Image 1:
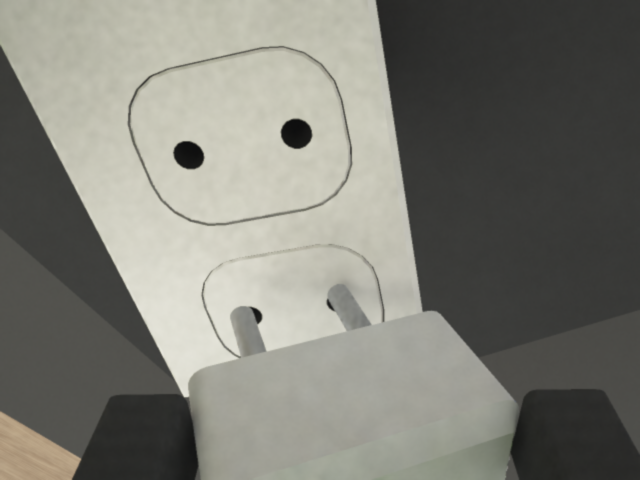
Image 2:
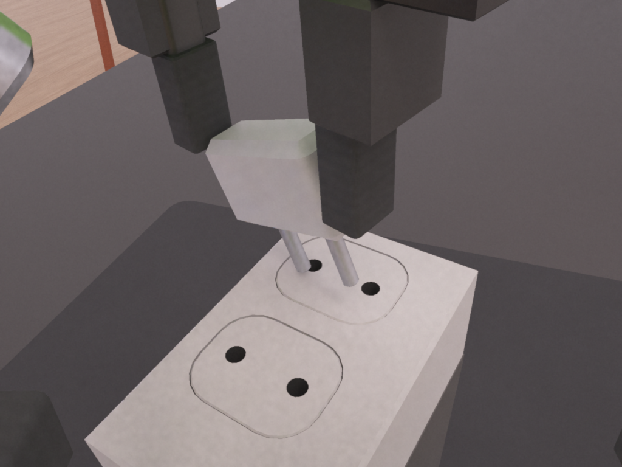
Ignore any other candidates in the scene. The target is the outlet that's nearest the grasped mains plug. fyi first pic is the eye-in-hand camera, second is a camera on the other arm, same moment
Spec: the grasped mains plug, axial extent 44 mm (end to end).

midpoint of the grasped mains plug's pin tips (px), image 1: [290, 302]
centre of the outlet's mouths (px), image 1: [294, 309]
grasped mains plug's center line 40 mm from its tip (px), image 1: [370, 476]
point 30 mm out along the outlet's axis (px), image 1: [280, 432]
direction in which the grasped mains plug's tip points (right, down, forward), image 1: [-0.32, -0.46, 0.83]
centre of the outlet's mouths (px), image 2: [341, 276]
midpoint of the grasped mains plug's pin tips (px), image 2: [326, 275]
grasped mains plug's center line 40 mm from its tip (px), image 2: [272, 145]
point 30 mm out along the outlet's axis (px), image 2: [336, 192]
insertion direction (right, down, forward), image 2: [0.07, 0.75, 0.66]
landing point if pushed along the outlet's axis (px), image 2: [327, 288]
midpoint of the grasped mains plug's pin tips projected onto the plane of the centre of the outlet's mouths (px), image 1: [292, 287]
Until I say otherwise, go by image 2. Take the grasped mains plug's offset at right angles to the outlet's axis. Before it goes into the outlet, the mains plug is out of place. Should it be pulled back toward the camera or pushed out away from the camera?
Pushed out
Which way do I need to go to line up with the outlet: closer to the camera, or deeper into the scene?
Deeper into the scene.
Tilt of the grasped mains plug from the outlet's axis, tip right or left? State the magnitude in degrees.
right, 16°
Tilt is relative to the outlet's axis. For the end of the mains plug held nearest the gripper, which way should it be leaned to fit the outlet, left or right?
right
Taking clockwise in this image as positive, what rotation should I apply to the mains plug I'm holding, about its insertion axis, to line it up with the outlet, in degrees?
-10°
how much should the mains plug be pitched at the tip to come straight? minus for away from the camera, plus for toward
-12°
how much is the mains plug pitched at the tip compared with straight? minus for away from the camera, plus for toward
+12°
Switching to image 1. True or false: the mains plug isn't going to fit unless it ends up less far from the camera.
False
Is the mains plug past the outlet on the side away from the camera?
No
